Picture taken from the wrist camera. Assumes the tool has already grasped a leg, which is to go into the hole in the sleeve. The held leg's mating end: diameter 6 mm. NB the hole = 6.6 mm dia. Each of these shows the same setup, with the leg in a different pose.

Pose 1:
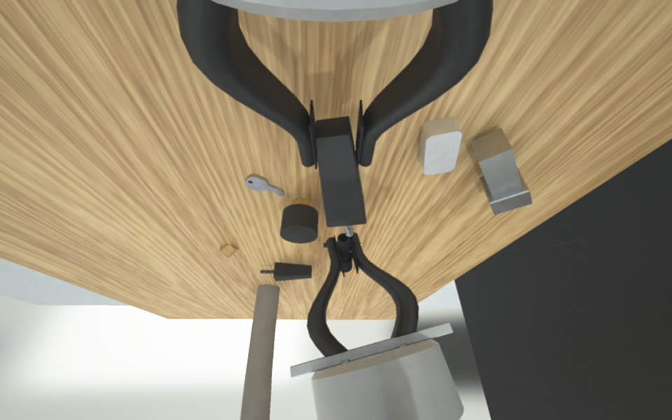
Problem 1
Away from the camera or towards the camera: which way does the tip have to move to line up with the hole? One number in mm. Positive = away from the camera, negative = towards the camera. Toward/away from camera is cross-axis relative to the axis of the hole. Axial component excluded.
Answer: 1.2

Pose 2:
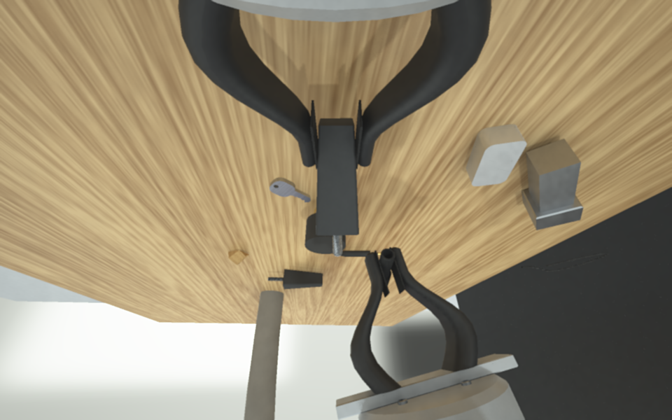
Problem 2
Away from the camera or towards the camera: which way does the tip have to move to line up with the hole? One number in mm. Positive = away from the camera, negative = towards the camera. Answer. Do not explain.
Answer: 5.9

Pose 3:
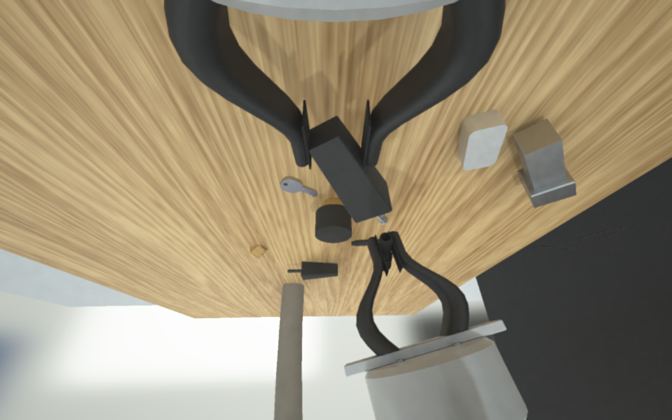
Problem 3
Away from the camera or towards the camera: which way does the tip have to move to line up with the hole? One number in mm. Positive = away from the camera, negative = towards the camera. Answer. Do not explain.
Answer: -3.5

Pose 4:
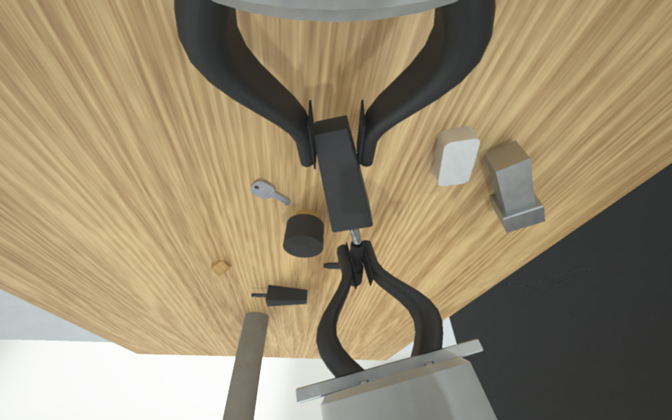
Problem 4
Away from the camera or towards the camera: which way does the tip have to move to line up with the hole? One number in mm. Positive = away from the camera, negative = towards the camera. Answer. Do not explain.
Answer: -1.6

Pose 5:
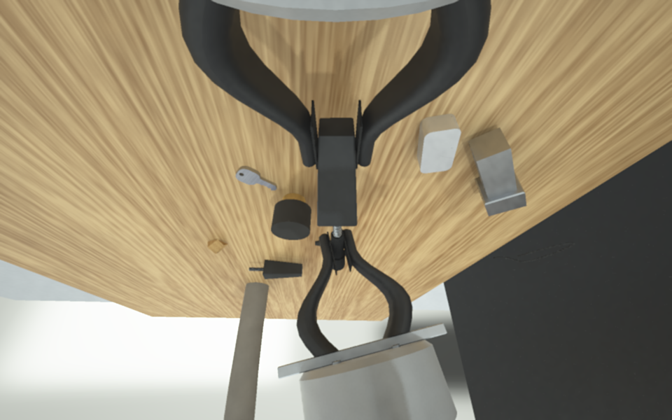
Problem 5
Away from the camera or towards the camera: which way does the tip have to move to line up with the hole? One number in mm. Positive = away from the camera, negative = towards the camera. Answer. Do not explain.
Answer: 0.0

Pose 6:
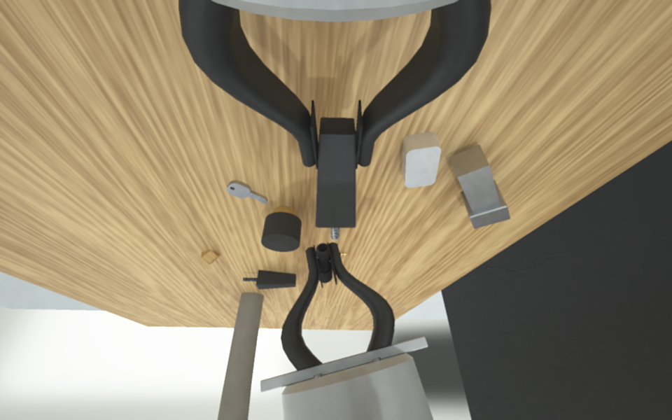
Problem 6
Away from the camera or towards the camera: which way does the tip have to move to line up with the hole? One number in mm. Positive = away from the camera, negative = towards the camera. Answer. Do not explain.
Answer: -1.5

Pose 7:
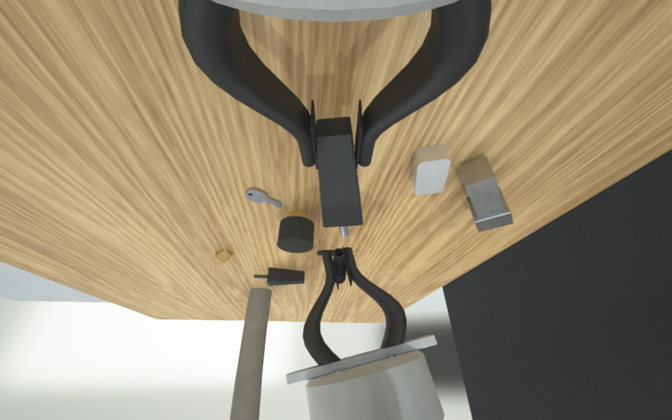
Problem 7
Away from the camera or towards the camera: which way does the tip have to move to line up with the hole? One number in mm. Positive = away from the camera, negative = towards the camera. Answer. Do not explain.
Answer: 0.2

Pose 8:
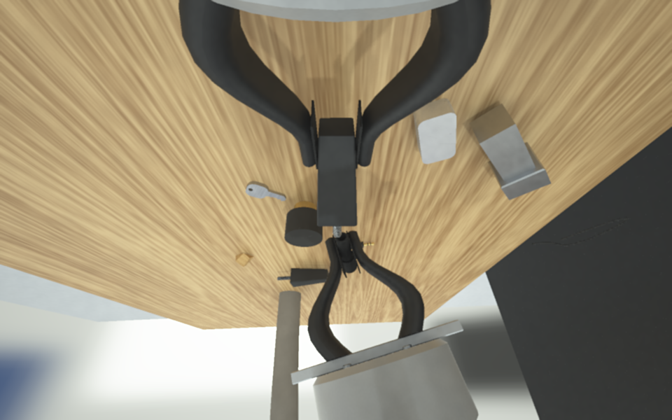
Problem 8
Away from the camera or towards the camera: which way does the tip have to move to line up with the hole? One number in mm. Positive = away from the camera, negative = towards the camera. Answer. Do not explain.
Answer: -2.1
